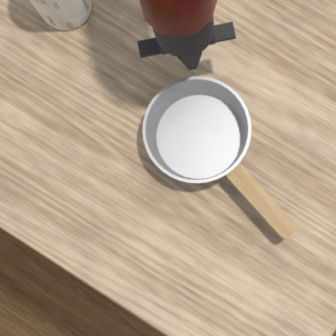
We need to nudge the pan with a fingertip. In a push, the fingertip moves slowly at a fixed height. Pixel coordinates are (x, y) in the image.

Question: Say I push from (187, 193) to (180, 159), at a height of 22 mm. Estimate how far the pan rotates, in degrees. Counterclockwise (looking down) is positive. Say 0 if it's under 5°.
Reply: -18
